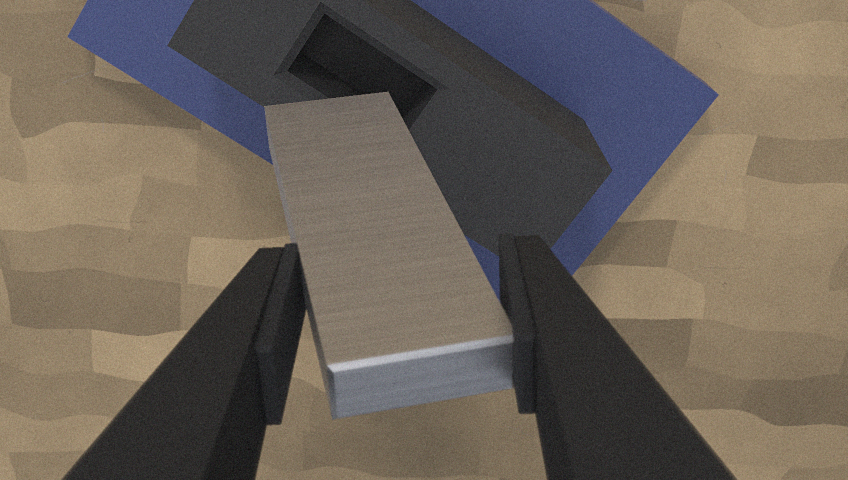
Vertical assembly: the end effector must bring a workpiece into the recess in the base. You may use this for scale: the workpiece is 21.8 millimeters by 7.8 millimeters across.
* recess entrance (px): (362, 82)
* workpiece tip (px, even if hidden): (328, 118)
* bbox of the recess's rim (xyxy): [286, 15, 437, 146]
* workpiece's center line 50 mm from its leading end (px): (381, 261)
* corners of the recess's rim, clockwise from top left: (323, 15), (437, 91), (399, 146), (286, 73)
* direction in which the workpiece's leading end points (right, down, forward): [-0.22, -0.49, 0.84]
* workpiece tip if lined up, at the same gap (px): (353, 134)
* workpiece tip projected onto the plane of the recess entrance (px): (341, 68)
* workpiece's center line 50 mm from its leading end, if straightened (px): (299, 223)
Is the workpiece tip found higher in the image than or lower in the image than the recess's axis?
higher
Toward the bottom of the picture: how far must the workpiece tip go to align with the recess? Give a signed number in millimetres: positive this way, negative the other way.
+3.0
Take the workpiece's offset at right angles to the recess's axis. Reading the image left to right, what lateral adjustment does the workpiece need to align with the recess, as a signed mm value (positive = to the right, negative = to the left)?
+4.3 mm
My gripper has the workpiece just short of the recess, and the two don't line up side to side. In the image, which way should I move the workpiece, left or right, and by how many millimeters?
Right, 4.3 mm
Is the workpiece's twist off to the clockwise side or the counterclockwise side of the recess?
counterclockwise
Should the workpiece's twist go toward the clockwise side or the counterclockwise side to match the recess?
clockwise
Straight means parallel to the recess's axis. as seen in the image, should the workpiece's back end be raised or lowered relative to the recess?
it should be raised.
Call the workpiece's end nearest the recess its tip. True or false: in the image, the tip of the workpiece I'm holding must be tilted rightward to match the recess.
True
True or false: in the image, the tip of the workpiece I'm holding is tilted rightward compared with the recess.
False
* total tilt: 14 deg
